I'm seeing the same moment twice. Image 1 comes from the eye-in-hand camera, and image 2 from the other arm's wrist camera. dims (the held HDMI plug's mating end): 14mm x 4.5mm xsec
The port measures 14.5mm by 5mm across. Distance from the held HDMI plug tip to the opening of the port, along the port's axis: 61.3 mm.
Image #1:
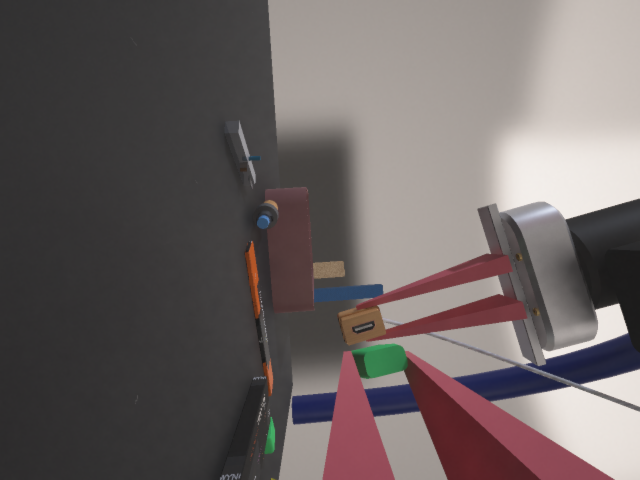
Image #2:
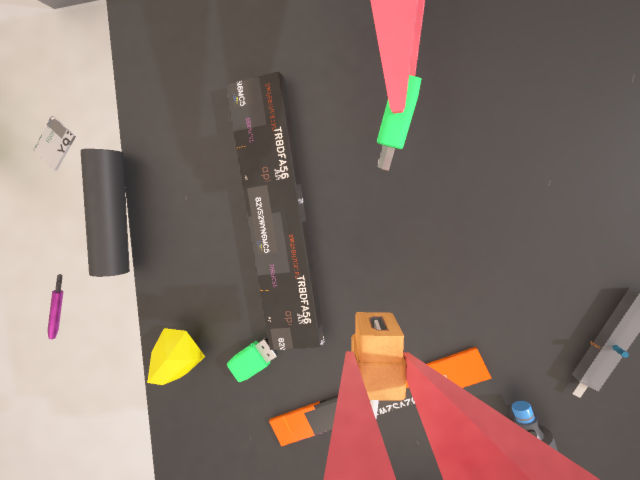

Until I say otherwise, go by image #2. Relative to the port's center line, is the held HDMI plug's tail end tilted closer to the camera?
yes
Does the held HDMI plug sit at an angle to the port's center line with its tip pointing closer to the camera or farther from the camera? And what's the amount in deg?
11° farther
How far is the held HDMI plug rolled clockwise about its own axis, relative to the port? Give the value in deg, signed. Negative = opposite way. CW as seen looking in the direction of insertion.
+6
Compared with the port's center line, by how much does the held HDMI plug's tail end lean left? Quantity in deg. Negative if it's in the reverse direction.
-14
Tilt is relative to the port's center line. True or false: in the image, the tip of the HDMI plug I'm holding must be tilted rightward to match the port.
True
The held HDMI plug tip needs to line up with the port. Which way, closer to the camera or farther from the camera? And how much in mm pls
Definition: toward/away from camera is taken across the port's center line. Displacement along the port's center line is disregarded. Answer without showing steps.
9.3 mm closer
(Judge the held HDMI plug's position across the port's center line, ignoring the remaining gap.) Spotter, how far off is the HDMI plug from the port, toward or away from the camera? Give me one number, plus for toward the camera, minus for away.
-9.3 mm
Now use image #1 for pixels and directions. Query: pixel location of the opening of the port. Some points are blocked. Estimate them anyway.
[363, 327]
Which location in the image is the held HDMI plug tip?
[361, 359]
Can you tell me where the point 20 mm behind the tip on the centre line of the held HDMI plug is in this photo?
[374, 360]
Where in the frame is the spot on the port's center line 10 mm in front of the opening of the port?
[366, 331]
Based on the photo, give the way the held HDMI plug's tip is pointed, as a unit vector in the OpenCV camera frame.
[-0.18, 0.32, 0.93]
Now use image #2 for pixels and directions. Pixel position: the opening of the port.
[377, 323]
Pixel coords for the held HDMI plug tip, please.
[382, 167]
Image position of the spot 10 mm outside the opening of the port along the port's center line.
[378, 298]
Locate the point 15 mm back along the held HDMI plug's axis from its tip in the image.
[393, 129]
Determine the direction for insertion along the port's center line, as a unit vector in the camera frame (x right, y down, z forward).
[-0.02, 0.99, 0.11]
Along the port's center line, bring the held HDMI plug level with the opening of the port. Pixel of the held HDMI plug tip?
[377, 315]
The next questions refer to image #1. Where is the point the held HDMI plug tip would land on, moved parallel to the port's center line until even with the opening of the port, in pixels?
[349, 330]
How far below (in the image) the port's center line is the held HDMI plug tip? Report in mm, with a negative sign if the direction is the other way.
+1.4
